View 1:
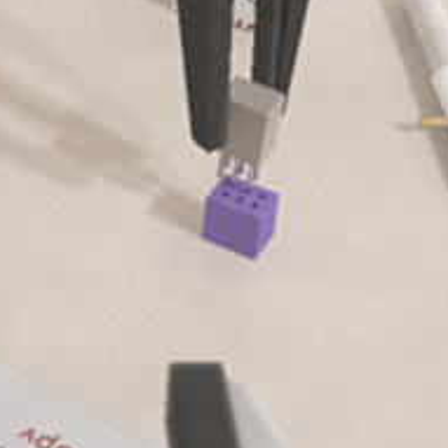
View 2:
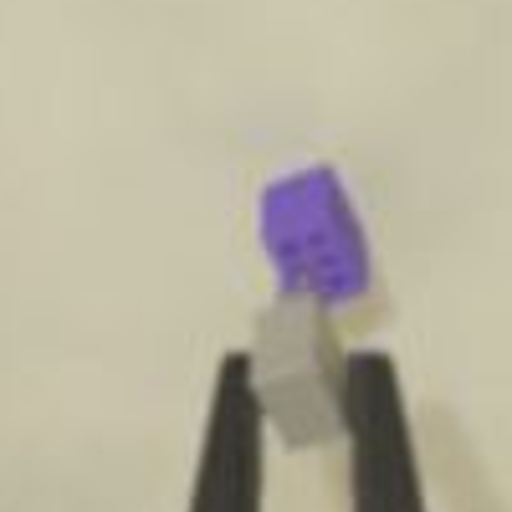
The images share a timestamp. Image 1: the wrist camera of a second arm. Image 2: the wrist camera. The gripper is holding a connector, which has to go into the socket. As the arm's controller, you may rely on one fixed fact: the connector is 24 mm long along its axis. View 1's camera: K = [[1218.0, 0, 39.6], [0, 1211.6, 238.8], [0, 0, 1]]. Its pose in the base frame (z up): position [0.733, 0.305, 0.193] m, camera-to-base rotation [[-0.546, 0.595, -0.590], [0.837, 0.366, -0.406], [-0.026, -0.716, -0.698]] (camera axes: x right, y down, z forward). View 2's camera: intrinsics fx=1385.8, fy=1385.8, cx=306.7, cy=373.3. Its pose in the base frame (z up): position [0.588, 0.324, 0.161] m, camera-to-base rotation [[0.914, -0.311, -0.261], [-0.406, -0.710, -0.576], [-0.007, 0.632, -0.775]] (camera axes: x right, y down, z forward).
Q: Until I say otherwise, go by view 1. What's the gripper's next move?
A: Swing the connector's rear end 2.7° to the left and 2.2° away from the viewer, pivoting on its tip. Move the connector 1.8 mm to the right and 3.9 mm toward the viewer. Then slide it straight in.
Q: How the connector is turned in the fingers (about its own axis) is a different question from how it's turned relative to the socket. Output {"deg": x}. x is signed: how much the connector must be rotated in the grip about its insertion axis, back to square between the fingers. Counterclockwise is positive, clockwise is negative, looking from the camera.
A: {"deg": -23.3}
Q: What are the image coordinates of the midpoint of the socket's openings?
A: [243, 194]
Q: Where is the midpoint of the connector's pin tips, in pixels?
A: [236, 177]
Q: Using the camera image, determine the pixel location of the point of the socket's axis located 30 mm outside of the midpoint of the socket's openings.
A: [256, 84]
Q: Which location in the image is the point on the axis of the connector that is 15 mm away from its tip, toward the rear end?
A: [246, 126]
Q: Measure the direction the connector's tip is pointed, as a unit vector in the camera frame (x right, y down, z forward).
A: [-0.01, 0.68, 0.73]
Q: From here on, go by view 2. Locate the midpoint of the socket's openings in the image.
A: [315, 267]
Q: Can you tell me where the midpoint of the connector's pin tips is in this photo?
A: [304, 298]
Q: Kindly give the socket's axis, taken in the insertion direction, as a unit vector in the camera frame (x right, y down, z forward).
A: [0.01, -0.63, 0.77]
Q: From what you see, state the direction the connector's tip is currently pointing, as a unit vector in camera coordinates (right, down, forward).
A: [0.01, -0.58, 0.81]
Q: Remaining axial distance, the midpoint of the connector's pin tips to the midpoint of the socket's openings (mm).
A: 1.4 mm
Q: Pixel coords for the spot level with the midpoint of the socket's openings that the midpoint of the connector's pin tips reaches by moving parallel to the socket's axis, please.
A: [304, 292]
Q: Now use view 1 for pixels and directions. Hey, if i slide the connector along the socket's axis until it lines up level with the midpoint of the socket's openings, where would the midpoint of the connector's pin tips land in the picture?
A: [236, 182]
